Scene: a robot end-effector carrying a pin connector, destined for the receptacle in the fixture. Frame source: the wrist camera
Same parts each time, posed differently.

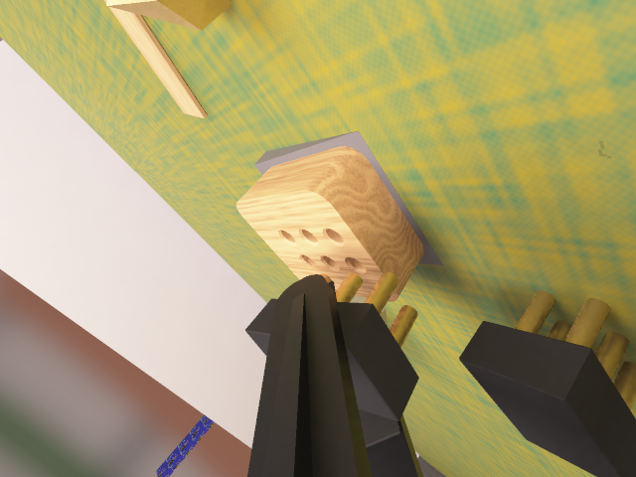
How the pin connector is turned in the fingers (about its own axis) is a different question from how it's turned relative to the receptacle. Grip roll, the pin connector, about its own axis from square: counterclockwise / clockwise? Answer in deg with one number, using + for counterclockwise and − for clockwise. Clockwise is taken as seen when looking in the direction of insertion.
0.0
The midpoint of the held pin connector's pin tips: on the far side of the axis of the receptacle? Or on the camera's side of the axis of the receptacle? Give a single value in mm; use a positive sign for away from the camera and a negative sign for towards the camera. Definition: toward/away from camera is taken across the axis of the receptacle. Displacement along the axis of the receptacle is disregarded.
-7.8
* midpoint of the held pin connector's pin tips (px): [365, 294]
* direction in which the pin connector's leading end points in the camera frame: [0.53, -0.62, 0.57]

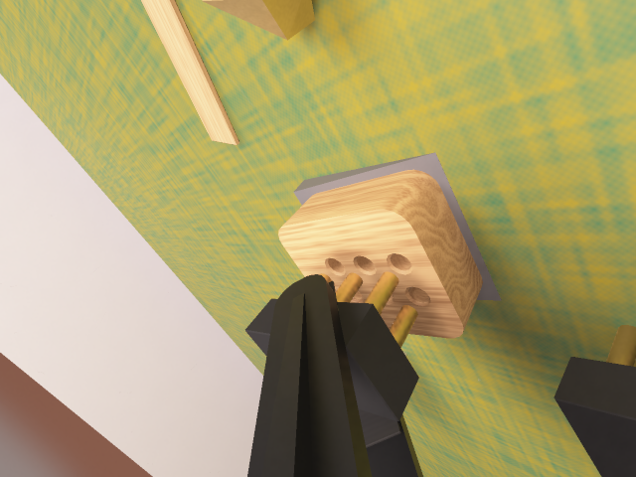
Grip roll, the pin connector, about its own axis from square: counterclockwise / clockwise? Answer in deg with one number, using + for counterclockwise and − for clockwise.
0.0
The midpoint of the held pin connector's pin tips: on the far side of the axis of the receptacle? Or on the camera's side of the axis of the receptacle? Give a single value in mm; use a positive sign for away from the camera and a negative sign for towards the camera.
0.0
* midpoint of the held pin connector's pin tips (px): [365, 294]
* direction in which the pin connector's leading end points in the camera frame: [0.53, -0.62, 0.57]

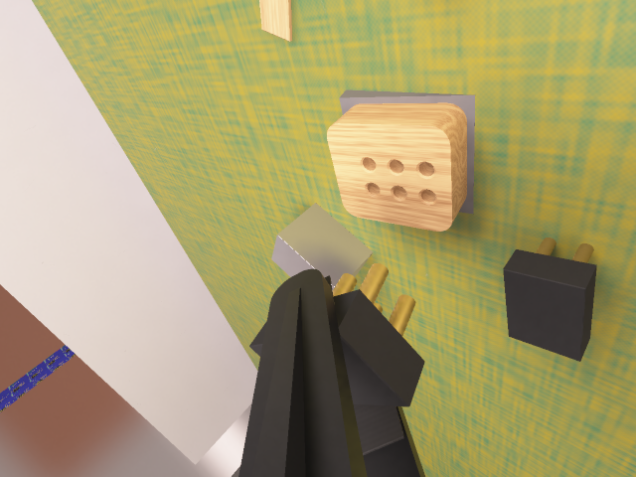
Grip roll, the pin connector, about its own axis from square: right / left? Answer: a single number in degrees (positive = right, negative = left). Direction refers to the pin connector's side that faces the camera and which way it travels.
-11.5
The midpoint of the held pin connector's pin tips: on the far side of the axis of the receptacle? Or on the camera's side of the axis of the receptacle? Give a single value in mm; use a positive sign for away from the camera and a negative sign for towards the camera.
-8.0
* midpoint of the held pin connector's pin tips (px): [362, 293]
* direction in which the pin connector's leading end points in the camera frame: [0.46, -0.63, 0.62]

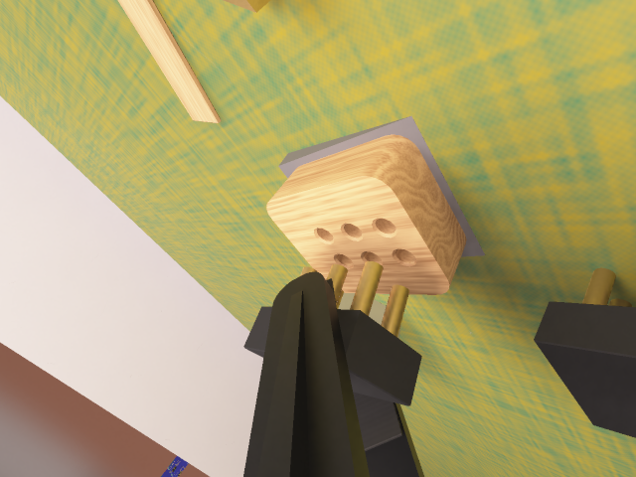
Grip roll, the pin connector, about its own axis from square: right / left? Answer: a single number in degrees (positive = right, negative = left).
-1.8
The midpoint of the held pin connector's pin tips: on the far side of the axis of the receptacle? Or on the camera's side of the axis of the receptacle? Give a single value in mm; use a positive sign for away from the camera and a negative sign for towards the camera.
-3.1
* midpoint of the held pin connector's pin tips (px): [353, 279]
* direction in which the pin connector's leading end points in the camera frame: [0.34, -0.83, 0.44]

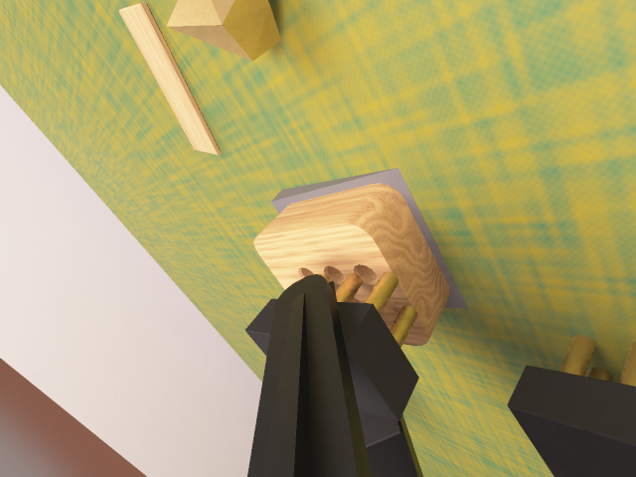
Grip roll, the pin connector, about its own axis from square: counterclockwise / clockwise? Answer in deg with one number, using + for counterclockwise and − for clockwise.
0.0
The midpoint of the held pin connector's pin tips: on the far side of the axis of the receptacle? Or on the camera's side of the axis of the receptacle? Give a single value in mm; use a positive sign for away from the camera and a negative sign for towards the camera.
-6.4
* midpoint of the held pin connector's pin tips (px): [365, 294]
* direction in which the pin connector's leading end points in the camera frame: [0.53, -0.62, 0.57]

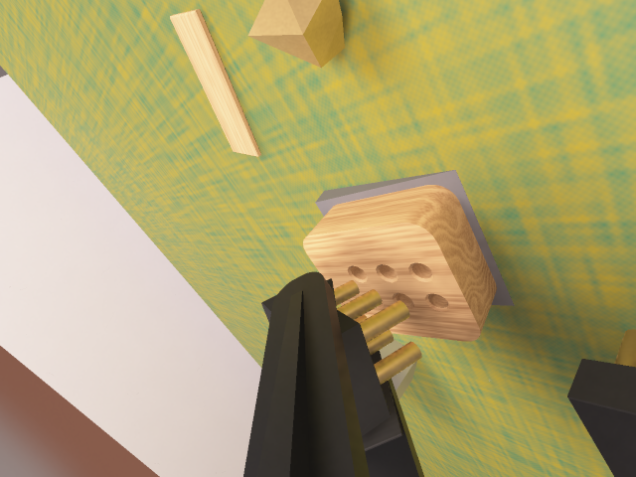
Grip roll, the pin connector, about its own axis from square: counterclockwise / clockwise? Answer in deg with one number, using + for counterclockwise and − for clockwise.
+2.9
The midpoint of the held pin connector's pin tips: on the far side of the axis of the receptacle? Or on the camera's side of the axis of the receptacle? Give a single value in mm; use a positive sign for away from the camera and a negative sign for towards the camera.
-6.0
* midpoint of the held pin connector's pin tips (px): [382, 315]
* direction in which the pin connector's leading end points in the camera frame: [0.86, -0.39, 0.34]

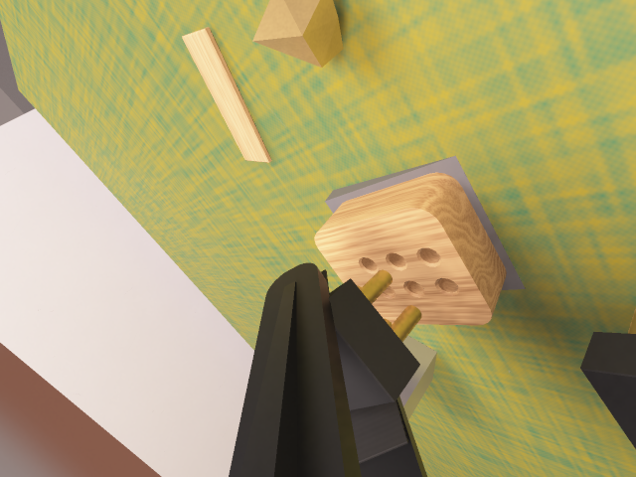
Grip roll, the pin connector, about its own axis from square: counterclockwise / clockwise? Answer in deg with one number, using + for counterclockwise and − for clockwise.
+24.3
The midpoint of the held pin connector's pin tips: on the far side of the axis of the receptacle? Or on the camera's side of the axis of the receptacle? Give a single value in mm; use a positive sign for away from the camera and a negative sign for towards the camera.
-2.5
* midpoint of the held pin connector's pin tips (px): [373, 308]
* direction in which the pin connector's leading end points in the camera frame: [0.62, -0.44, 0.64]

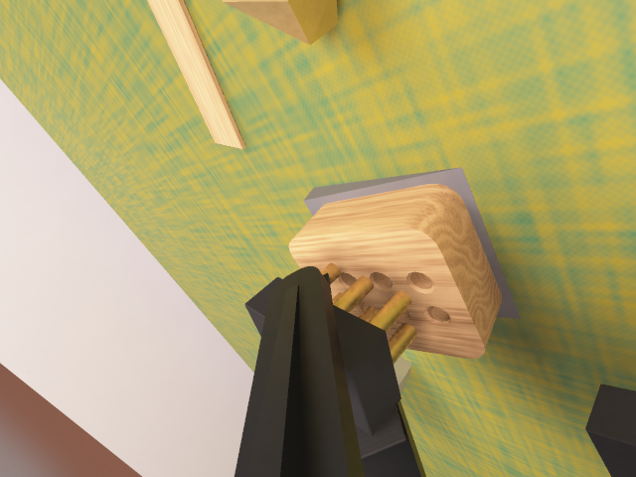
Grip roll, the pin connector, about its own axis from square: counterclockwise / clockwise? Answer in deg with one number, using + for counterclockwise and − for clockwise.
-16.4
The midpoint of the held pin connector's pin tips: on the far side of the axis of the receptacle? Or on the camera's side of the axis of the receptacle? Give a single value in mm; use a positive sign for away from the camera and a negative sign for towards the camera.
+1.0
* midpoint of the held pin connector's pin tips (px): [370, 298]
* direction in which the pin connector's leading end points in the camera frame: [0.67, -0.55, 0.49]
